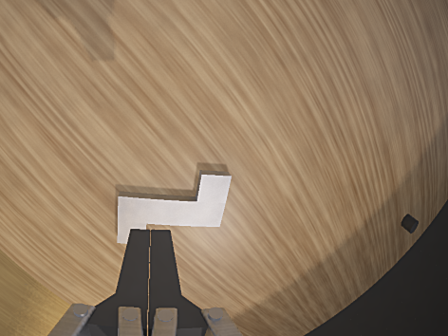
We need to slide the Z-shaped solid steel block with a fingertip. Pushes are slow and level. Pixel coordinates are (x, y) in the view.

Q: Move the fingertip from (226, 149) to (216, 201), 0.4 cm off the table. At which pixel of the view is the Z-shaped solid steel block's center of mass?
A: (171, 210)

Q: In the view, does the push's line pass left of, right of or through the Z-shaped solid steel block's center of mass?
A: Right of it

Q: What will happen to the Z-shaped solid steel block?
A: It slides, and turns clockwise by about 20° (seen from above).
